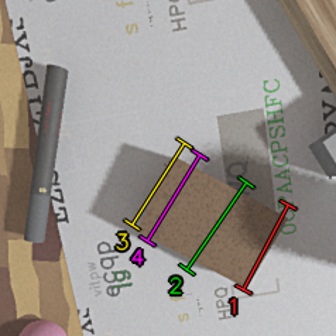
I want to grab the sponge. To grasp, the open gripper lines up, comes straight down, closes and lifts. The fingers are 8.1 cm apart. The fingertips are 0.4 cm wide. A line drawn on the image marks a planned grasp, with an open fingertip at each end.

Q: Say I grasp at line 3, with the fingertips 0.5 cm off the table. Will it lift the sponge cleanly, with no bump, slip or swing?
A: No.
